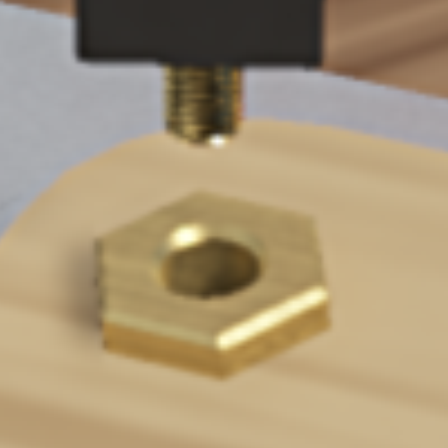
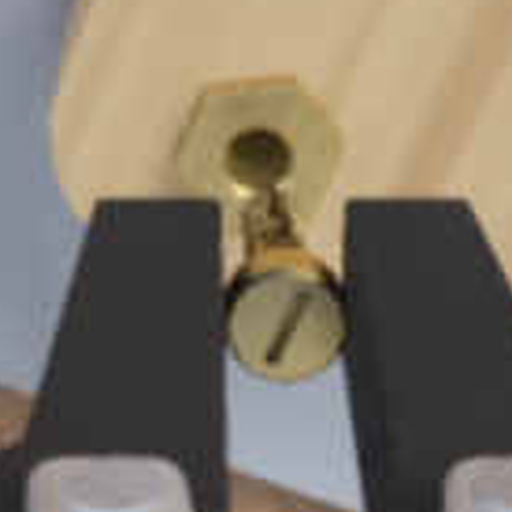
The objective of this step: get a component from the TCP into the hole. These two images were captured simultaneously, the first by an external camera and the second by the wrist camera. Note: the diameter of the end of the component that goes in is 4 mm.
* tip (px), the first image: (203, 123)
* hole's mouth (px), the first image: (209, 261)
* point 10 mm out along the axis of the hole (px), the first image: (195, 100)
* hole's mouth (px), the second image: (258, 162)
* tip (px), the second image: (269, 212)
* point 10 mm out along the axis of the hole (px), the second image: (261, 223)
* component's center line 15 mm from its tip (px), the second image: (283, 302)
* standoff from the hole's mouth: 9.0 mm
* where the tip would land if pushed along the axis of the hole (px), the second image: (265, 158)
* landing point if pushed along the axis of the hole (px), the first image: (215, 268)
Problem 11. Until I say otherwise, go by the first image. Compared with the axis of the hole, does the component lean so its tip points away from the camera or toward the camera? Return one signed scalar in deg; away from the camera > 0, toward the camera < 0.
2
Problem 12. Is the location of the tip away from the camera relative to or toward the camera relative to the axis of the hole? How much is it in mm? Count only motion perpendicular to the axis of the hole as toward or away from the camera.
toward, 0.6 mm
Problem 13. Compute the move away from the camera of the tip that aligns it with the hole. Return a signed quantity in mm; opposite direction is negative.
0.6
